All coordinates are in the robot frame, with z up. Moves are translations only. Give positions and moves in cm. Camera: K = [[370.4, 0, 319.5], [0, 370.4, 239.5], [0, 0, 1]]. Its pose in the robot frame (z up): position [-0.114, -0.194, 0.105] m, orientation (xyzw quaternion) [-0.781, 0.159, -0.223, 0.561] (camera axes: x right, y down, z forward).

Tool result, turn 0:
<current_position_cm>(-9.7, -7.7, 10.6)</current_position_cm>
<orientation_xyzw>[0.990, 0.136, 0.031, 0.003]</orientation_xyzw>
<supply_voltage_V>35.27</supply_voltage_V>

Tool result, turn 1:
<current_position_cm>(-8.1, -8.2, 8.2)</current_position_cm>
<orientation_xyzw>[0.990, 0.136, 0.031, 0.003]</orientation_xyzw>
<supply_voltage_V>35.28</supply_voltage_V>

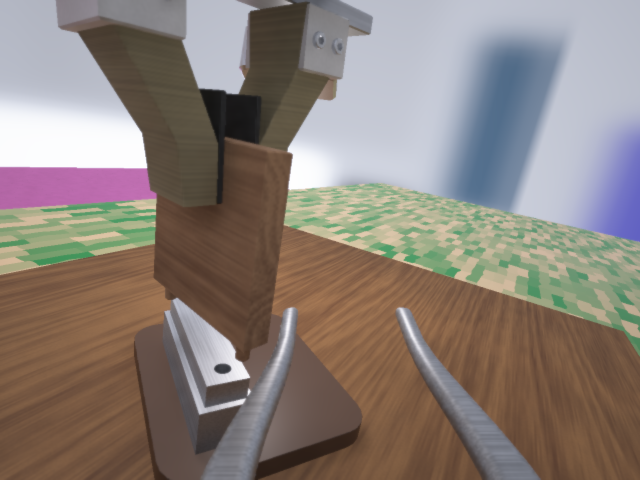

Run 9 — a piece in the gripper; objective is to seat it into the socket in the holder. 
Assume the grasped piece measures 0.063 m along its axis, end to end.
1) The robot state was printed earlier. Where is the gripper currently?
(-8.1, -8.2, 8.2)
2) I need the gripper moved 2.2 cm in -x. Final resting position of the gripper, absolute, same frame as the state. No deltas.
(-10.3, -8.2, 8.2)
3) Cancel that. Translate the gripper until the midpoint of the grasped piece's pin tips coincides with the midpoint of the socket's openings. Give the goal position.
(-7.8, -7.6, 7.6)
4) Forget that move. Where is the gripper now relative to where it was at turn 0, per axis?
(1.6, -0.5, -2.4)
